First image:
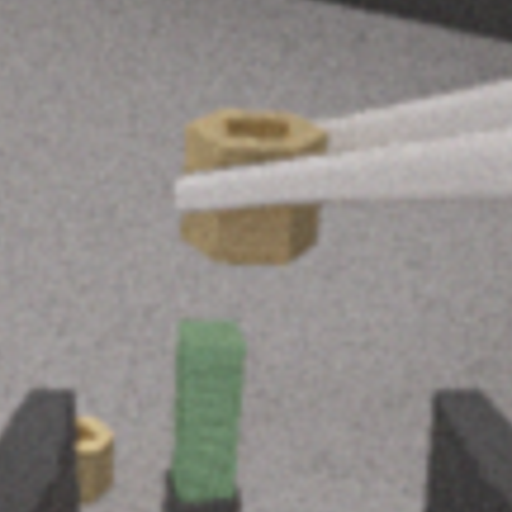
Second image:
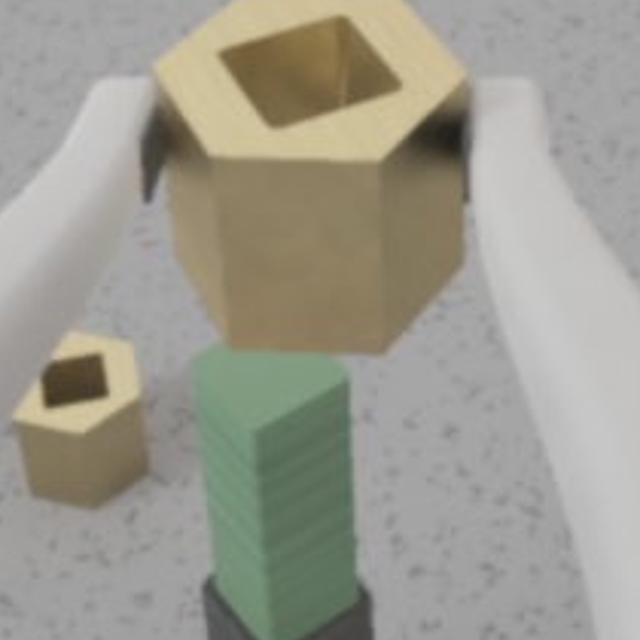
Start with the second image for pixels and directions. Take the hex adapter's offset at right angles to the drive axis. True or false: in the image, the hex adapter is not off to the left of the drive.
True
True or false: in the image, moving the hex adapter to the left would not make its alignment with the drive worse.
True
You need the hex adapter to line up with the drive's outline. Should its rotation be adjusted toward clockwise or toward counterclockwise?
It should be adjusted toward counterclockwise.
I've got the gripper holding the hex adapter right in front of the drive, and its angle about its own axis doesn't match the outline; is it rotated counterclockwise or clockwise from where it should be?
It's rotated 10.4° clockwise from where it should be.
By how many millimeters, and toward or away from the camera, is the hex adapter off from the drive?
5 mm toward the camera.
